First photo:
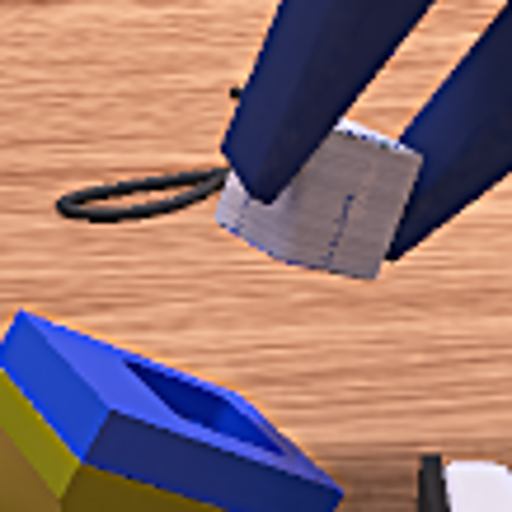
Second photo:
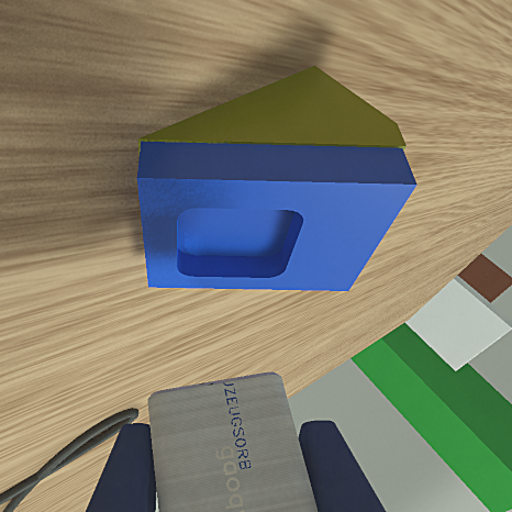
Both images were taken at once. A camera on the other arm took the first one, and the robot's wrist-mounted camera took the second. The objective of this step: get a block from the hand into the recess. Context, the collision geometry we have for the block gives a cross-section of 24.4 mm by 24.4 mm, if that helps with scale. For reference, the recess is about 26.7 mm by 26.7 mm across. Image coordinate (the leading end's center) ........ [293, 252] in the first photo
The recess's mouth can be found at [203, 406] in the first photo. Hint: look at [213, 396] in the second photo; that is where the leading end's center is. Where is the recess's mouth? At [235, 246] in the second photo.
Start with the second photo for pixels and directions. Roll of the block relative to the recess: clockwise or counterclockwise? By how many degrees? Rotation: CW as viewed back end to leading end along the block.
3° counterclockwise

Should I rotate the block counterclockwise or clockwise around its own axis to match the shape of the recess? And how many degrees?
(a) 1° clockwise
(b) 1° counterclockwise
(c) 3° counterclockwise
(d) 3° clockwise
d

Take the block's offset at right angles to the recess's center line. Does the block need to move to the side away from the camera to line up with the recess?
No

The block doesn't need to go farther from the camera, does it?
No, it doesn't.

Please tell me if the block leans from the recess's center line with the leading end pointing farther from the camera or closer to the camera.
closer

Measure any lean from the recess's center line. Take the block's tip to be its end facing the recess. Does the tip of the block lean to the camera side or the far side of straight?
It leans to the camera side, by 4°.

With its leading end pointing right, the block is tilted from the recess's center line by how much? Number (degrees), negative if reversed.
-9

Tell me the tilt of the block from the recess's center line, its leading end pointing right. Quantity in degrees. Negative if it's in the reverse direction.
-9
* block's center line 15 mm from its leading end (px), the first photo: [322, 174]
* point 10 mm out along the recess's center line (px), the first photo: [230, 359]
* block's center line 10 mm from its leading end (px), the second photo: [223, 451]
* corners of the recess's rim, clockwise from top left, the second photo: [177, 207], [308, 210], [282, 278], [177, 276]
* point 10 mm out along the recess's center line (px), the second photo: [238, 284]
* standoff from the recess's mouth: 31.8 mm
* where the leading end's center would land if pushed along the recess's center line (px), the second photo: [210, 262]
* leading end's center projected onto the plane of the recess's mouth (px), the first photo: [209, 399]

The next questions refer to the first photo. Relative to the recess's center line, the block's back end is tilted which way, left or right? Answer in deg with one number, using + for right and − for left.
-9

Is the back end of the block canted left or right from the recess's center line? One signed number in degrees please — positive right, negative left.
-9
